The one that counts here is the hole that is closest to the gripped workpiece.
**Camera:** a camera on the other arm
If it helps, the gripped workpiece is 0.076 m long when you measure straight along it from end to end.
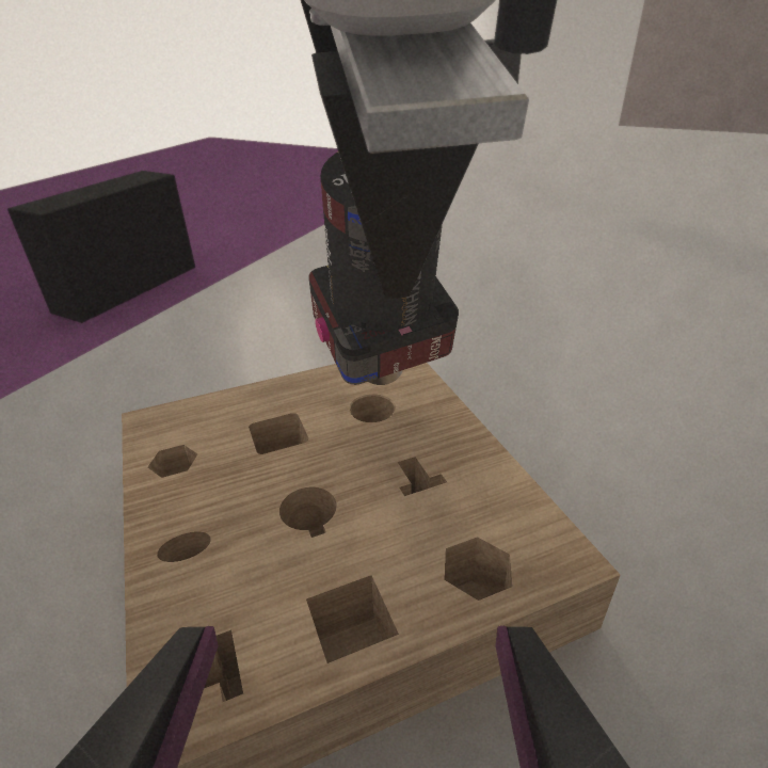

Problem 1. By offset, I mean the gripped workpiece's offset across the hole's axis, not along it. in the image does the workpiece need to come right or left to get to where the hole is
left

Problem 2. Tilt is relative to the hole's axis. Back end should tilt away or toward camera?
away

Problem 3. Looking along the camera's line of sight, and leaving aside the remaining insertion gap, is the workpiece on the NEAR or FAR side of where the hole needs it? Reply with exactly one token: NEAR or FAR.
FAR
